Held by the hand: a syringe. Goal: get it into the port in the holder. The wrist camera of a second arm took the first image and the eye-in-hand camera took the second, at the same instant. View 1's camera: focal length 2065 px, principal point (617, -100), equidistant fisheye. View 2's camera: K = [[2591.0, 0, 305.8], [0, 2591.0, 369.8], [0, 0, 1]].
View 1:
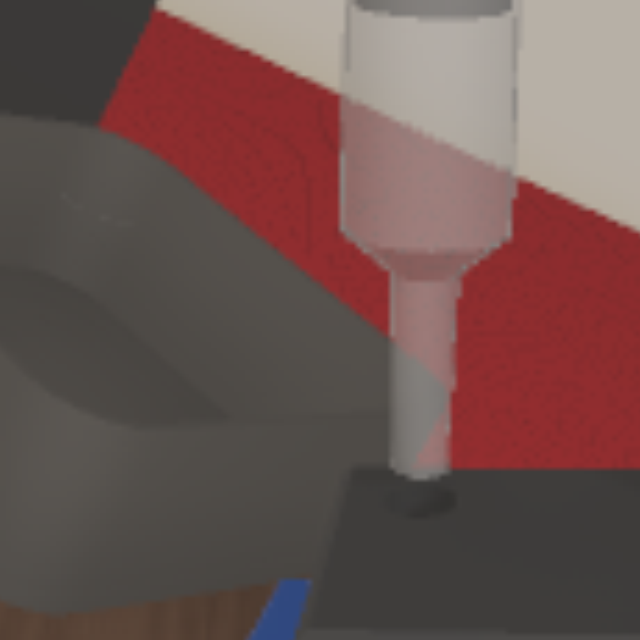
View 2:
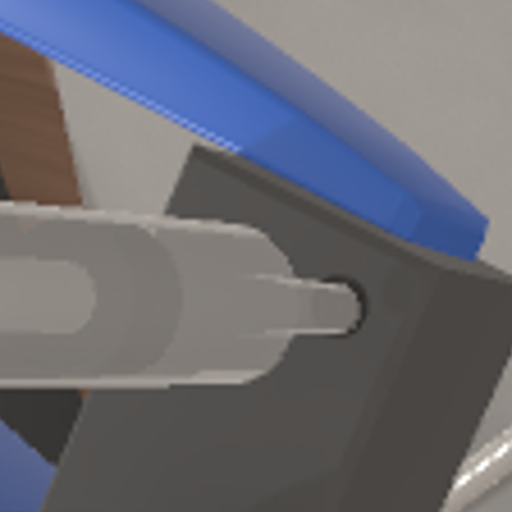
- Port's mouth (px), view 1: (420, 501)
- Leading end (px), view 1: (420, 468)
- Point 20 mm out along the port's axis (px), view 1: (411, 224)
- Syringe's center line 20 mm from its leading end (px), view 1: (426, 186)
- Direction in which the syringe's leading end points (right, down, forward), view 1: [-0.04, 0.99, 0.10]
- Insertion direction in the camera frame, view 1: [0.00, 0.99, 0.17]
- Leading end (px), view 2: (337, 308)
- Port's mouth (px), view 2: (339, 306)
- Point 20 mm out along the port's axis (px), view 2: (201, 281)
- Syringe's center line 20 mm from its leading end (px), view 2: (207, 303)
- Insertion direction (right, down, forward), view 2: [0.50, 0.07, 0.86]
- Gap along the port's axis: 2 mm
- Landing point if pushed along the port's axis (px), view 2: (350, 311)
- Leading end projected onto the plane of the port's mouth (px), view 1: (421, 494)
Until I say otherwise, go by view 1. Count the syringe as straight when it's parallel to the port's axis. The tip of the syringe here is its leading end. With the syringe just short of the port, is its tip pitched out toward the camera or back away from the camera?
Out toward the camera
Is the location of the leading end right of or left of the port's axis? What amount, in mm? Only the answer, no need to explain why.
0 mm
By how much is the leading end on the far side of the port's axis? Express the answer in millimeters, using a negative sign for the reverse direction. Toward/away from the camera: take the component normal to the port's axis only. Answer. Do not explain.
1
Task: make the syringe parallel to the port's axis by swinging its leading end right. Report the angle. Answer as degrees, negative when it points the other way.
3
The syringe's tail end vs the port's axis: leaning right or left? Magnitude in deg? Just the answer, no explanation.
3 deg right
